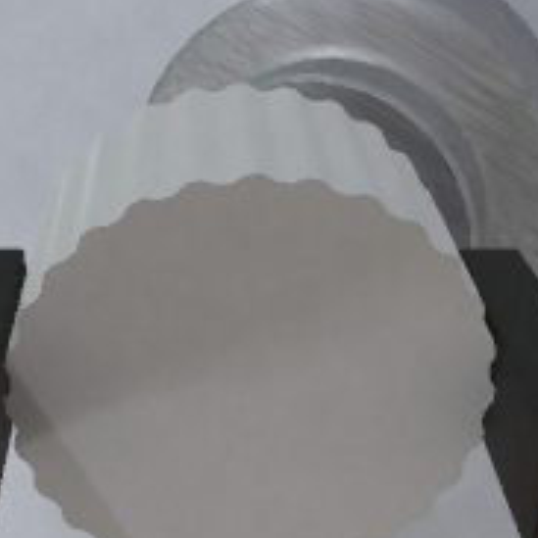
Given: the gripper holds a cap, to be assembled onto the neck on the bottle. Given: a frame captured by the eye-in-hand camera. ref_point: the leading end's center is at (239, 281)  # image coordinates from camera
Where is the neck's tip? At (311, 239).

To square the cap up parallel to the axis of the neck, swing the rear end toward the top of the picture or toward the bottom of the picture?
up
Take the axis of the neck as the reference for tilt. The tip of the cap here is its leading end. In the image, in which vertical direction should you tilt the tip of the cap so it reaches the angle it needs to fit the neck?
Down
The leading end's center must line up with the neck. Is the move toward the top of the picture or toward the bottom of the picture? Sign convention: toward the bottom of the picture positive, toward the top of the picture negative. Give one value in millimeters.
+0.5
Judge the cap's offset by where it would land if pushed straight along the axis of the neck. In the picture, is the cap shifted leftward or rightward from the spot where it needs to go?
It's shifted leftward.
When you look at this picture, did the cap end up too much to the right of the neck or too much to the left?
left
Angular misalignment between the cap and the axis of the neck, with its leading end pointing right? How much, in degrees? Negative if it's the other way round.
-19.5
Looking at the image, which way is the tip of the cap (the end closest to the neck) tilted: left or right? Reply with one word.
left
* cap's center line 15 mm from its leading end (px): (245, 338)
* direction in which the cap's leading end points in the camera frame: [0.03, -0.39, 0.92]
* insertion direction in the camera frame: [0.37, -0.24, 0.90]
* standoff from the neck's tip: 23.5 mm
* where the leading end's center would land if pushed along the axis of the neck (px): (282, 233)
